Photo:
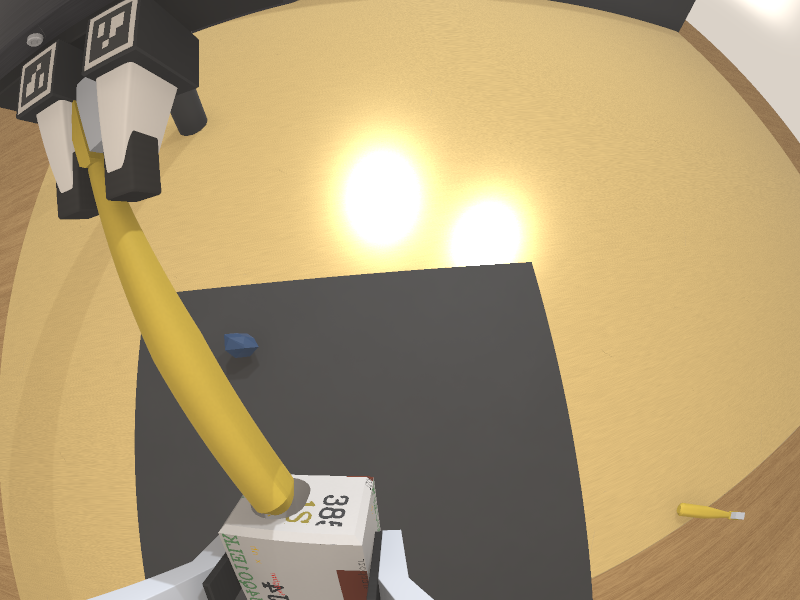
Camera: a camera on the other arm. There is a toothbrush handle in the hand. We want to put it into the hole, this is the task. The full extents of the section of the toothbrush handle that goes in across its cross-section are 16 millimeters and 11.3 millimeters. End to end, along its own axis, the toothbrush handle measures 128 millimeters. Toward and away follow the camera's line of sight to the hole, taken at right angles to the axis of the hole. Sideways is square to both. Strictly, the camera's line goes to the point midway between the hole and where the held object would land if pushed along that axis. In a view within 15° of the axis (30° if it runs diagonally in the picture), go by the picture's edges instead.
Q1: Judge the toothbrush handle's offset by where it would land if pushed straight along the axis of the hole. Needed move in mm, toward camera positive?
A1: -5.6 mm

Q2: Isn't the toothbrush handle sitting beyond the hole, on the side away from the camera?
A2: No

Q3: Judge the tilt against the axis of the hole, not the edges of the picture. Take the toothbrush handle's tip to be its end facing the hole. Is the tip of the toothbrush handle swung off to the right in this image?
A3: Yes.
